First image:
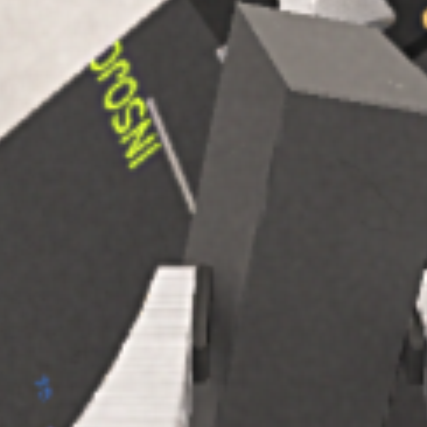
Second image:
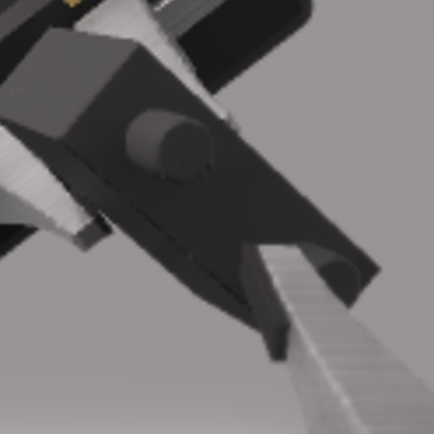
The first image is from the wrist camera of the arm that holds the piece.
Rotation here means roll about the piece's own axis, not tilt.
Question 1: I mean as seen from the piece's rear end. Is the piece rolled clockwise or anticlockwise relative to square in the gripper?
clockwise

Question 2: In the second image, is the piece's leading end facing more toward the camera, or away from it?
toward
